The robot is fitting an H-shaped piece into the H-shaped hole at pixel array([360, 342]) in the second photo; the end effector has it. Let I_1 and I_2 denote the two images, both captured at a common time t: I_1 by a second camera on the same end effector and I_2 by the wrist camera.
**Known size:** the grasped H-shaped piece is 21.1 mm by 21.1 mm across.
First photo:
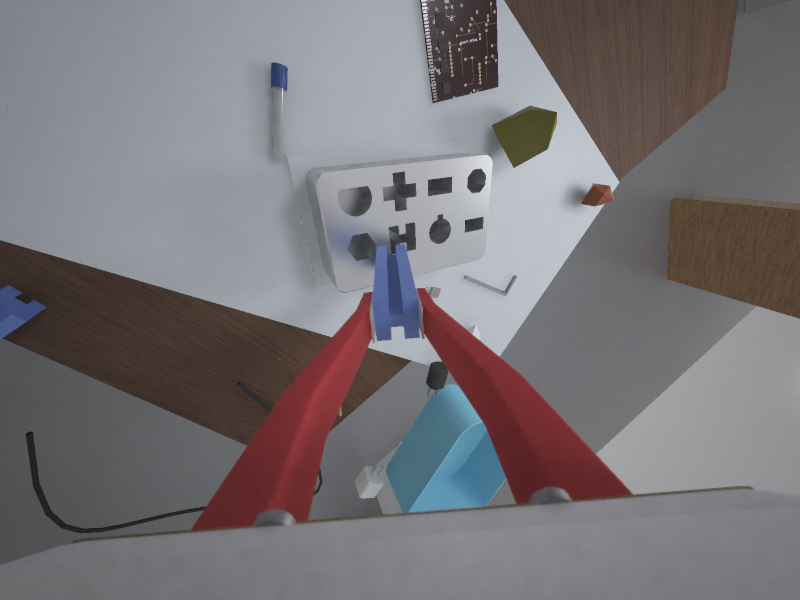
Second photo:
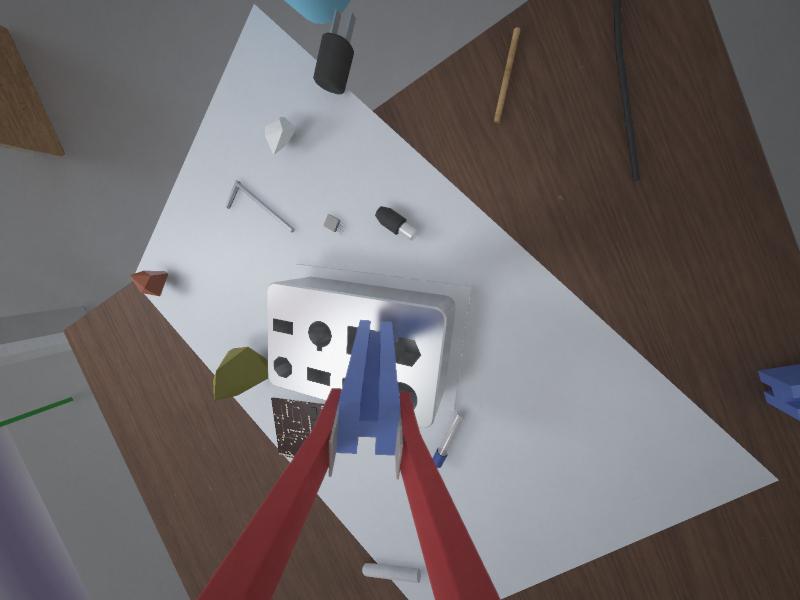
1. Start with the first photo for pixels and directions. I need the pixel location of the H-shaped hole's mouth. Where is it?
(402, 238)

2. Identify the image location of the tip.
(391, 258)

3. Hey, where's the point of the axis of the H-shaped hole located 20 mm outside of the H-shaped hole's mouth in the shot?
(414, 245)

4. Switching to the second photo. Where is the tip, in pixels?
(374, 335)

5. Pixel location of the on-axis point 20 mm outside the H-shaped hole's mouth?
(347, 352)

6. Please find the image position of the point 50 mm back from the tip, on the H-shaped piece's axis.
(372, 371)

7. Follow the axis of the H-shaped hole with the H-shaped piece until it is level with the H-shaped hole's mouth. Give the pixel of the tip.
(379, 332)

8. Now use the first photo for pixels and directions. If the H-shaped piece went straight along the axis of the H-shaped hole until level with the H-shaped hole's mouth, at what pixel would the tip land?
(387, 255)

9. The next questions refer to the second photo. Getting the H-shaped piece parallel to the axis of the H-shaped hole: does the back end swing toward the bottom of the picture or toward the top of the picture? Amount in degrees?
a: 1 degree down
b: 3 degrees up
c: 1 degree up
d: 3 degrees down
b

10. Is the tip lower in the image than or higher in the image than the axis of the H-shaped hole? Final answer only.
Higher

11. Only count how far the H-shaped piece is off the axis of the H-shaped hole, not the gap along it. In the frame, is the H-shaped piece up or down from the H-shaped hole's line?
It's up from the line in the frame.

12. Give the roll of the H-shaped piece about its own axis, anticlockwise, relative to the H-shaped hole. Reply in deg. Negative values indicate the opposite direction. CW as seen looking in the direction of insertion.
-1

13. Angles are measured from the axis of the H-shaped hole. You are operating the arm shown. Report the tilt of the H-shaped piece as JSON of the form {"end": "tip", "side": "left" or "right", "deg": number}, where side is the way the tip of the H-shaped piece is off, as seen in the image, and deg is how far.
{"end": "tip", "side": "left", "deg": 21}

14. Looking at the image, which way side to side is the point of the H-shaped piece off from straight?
Left

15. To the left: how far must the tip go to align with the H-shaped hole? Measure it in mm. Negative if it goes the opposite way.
15.0

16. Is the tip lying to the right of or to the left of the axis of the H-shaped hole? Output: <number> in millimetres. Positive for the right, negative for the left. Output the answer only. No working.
15.0
